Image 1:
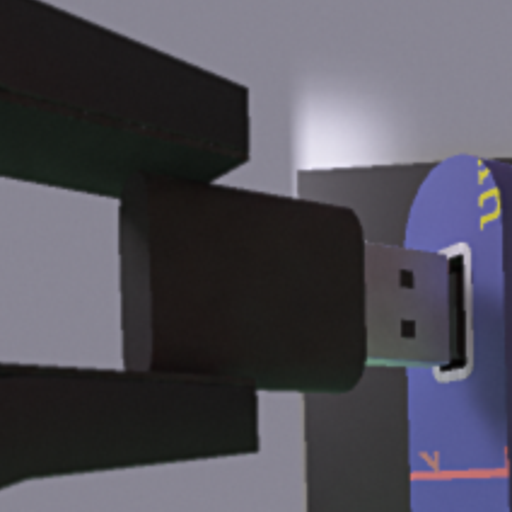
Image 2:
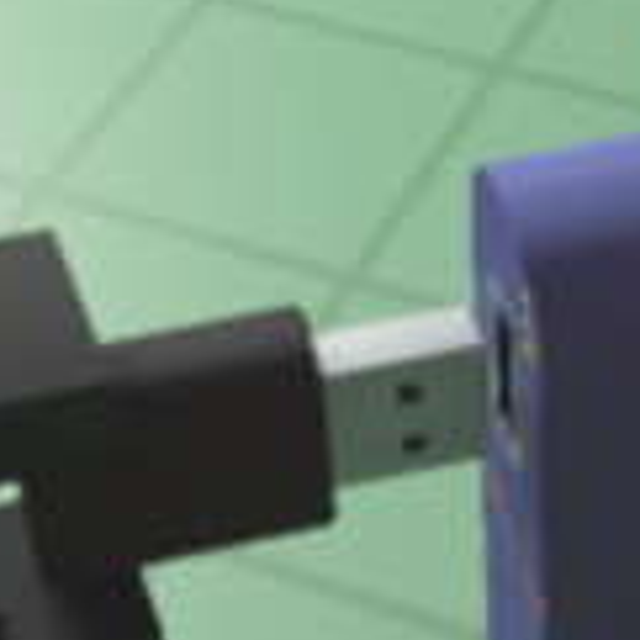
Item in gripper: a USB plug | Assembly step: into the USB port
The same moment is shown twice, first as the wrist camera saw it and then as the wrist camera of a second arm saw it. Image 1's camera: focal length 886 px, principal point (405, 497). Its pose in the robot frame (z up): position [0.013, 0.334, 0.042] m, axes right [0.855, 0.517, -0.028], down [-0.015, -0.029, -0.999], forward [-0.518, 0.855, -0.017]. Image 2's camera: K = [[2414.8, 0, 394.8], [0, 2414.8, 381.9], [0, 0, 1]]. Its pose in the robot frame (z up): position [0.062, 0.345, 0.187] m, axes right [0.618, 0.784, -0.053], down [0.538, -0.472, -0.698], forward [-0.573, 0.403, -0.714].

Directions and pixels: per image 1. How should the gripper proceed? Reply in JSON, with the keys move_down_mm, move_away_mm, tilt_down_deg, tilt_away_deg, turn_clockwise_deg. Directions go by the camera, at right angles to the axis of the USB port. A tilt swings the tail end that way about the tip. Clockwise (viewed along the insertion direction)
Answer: {"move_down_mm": 0.0, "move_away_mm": 0.1, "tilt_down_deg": 0, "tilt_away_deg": 0, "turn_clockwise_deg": 0}

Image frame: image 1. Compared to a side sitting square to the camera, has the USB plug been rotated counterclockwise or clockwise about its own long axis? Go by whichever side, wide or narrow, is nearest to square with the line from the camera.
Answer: Counterclockwise

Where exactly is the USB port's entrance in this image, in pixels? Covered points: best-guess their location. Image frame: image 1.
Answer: (451, 314)

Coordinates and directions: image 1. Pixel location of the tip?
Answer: (437, 312)

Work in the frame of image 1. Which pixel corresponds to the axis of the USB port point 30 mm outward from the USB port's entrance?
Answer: (198, 287)

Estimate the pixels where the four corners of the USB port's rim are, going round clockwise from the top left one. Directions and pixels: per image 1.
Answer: (436, 262), (464, 252), (467, 367), (439, 373)

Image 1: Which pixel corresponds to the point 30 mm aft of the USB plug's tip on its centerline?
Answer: (177, 284)

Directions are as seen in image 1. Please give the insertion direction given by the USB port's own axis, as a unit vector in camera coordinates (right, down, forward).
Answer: [0.83, -0.03, 0.56]

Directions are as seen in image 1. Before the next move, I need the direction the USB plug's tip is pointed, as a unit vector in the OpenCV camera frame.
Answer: [0.83, -0.03, 0.56]

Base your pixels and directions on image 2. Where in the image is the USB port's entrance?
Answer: (505, 375)

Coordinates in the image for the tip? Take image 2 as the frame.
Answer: (479, 381)

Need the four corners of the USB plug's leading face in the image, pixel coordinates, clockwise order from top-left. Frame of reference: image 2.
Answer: (469, 301), (485, 344), (489, 458), (474, 416)

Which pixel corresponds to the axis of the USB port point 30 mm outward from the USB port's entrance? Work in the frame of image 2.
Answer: (101, 461)

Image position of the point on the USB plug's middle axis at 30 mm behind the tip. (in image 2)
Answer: (74, 467)

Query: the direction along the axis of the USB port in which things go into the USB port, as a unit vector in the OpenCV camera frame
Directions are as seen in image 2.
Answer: [0.97, -0.21, 0.13]

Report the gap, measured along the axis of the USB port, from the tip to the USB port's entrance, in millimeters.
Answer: 2.0 mm

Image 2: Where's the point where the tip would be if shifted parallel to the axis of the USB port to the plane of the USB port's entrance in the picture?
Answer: (505, 376)

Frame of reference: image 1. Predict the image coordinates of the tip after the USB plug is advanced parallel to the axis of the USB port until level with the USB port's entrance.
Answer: (451, 313)
